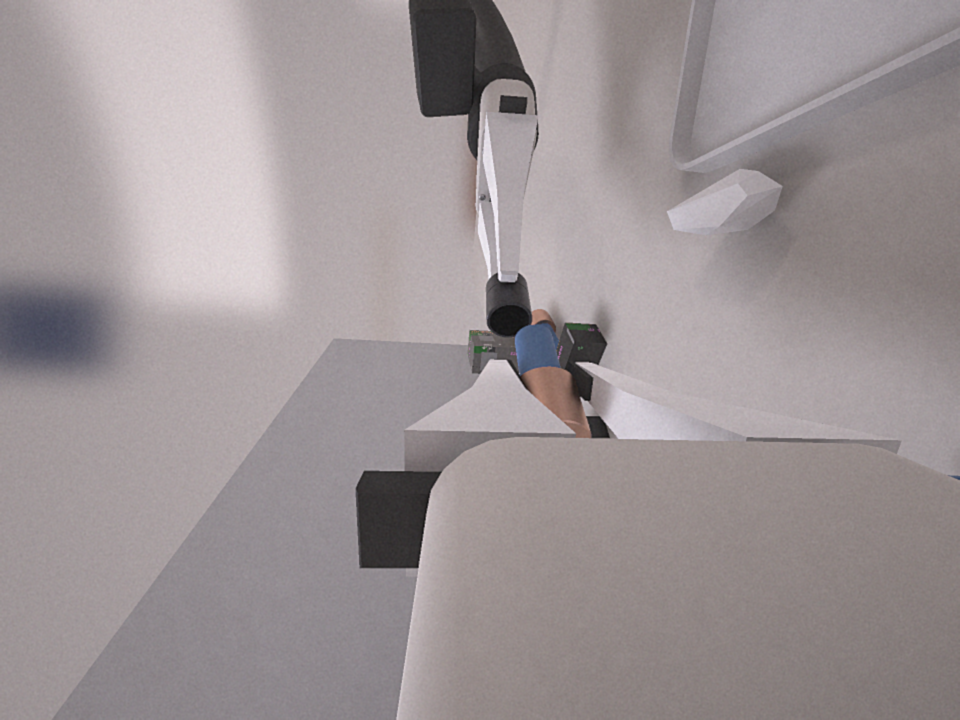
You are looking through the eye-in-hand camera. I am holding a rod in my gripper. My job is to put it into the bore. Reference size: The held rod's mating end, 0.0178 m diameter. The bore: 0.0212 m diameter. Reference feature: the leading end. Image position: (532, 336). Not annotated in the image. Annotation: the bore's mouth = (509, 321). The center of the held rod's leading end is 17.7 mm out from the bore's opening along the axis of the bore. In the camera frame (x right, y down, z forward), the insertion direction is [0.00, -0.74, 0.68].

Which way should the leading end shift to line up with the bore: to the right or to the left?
Left

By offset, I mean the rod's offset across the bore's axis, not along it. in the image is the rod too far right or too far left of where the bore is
too far right

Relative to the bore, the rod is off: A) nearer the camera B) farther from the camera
A

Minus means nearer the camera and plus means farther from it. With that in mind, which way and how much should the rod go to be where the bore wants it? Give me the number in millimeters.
+3 mm

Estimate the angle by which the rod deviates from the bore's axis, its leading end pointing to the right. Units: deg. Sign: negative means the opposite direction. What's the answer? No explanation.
-2

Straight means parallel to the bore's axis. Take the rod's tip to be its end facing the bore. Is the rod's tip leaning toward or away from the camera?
It's leaning away from the camera.

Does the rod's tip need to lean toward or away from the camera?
It needs to lean toward the camera.

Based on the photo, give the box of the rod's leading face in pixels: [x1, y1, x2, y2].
[518, 325, 547, 347]

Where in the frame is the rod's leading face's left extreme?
(518, 338)

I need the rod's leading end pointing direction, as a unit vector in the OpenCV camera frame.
[-0.02, -0.70, 0.72]

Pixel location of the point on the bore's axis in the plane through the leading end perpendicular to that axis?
(511, 344)

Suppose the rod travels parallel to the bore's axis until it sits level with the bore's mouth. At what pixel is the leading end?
(529, 313)
